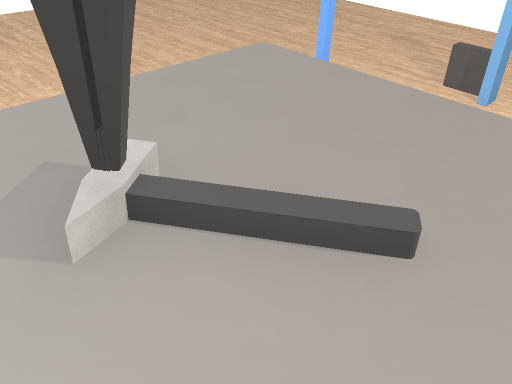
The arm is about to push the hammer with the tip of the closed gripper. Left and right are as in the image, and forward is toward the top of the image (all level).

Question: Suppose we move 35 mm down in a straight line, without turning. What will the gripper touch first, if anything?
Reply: Nothing
